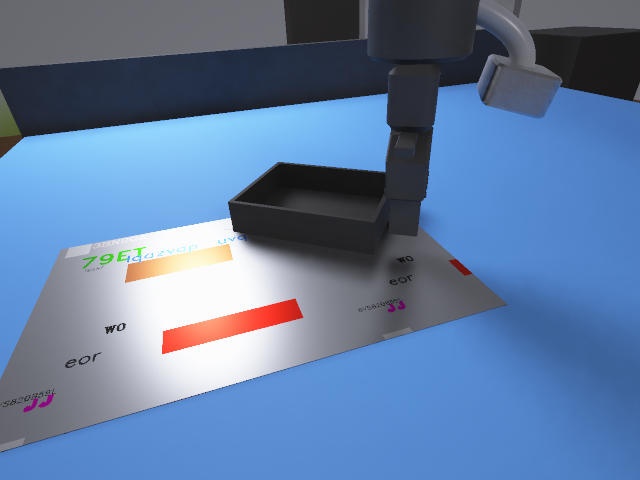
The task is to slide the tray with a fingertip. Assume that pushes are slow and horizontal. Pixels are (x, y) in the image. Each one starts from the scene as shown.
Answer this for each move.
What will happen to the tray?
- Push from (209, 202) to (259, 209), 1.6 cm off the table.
It slides, and turns counterclockwise by about 10° (seen from above).
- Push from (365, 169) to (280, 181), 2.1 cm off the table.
It slides, and turns counterclockwise by about 25° (seen from above).
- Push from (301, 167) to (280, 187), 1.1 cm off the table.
It slides, and turns counterclockwise by about 15° (seen from above).
